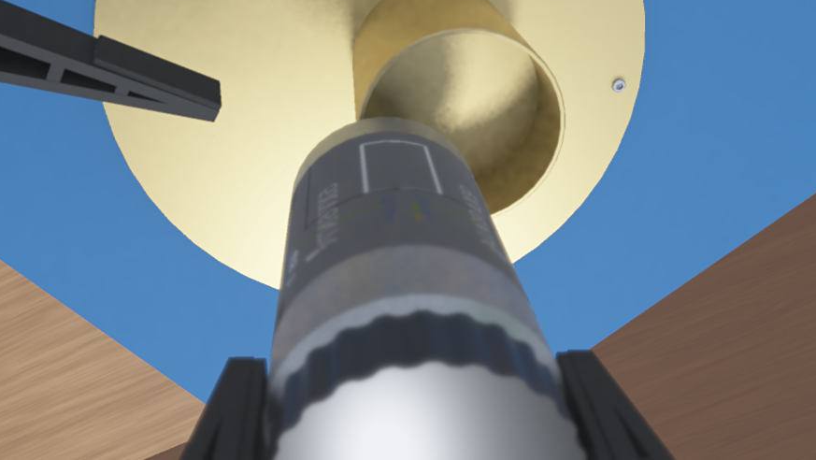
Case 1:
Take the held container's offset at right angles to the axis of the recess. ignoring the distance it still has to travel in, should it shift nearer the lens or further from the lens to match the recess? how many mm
nearer the lens, 12 mm
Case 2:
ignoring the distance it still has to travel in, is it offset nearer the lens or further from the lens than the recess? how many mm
further from the lens, 12 mm
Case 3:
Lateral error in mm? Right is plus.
-23 mm
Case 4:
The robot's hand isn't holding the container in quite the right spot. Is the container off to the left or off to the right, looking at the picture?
It's off to the left.
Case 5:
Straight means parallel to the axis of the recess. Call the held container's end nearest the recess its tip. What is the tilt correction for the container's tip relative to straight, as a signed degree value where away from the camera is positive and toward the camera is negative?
-2°
